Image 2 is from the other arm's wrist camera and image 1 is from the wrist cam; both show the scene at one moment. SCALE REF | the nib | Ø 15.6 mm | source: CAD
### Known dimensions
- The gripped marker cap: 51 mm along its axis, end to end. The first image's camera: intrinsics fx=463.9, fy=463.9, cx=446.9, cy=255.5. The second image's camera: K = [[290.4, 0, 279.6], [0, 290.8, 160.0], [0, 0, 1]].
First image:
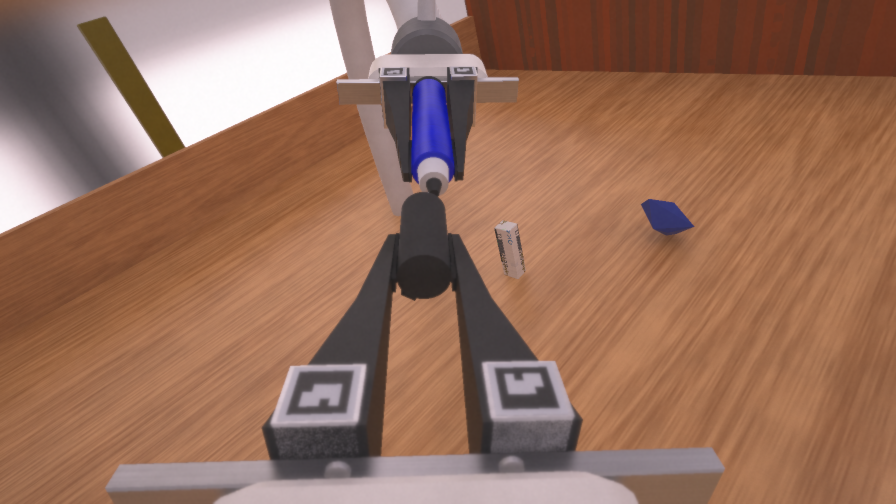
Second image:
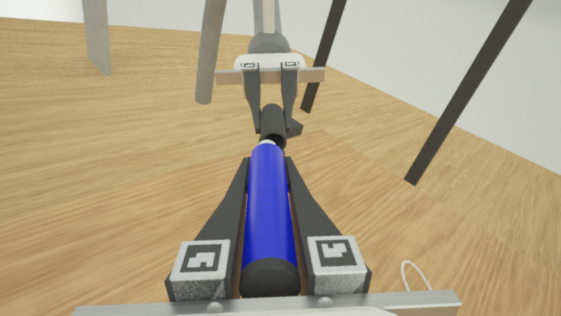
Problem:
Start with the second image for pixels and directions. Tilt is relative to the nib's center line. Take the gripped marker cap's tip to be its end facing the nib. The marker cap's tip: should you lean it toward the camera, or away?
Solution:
toward
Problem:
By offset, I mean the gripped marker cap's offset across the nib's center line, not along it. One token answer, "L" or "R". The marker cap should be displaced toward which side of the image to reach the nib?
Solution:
L
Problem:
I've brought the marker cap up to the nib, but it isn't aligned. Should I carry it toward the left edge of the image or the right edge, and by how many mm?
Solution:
The left edge, 5.2 mm
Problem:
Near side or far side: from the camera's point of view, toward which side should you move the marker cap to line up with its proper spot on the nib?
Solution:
Near side
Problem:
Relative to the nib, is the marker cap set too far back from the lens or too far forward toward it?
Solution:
Too far back from the lens, 3.7 mm.
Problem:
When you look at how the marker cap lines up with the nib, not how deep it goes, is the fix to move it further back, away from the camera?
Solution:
No
